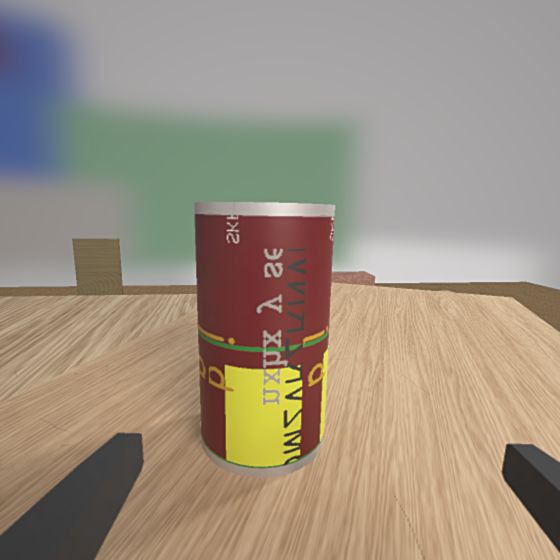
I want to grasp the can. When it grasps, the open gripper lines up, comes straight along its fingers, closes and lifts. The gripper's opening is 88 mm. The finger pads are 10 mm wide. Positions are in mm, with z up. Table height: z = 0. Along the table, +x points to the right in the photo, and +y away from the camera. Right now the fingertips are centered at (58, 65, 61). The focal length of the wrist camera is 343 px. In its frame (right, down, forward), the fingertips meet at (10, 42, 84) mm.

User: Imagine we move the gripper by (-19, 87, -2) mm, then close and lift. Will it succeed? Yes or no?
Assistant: Yes

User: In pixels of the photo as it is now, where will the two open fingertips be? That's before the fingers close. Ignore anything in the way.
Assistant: (174, 332) and (352, 337)

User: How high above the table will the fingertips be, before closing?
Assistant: 59 mm

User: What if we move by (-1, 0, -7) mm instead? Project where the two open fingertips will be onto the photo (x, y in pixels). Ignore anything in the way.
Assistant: (139, 473) and (493, 483)

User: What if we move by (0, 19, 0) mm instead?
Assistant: (167, 404) and (462, 412)

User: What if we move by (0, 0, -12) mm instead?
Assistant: (145, 488) and (496, 499)

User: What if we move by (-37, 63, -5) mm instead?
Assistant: (114, 357) and (320, 362)

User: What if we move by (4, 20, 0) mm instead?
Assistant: (182, 403) and (475, 411)
